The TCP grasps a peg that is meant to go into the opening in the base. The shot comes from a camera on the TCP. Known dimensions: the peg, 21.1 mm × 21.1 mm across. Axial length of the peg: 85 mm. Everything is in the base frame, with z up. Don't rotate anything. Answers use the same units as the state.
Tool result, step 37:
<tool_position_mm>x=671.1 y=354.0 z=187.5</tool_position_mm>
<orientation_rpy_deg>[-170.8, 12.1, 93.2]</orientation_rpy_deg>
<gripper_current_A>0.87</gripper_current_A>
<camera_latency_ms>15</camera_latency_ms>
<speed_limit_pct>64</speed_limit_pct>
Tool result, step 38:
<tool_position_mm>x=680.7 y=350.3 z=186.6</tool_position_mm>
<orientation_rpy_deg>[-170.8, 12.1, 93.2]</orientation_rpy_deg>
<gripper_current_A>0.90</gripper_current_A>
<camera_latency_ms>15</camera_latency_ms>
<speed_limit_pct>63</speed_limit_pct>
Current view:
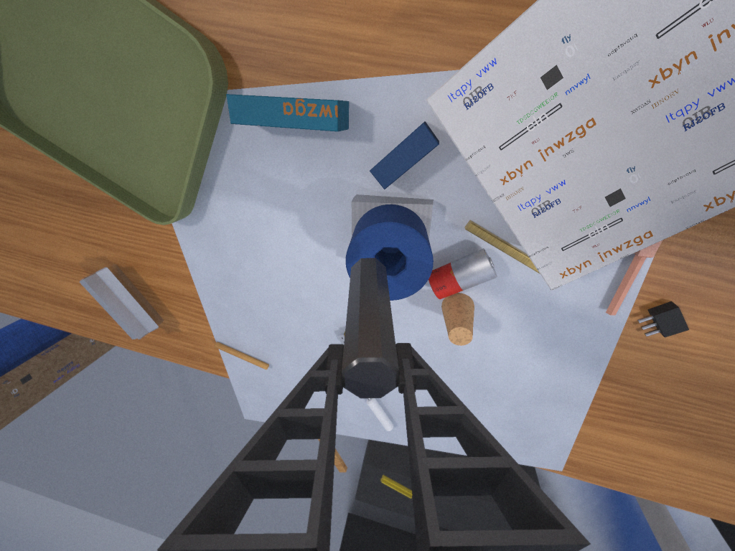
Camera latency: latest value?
15 ms
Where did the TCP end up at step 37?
x=671.1 y=354.0 z=187.5
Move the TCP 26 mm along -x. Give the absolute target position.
x=654.7 y=350.3 z=186.6
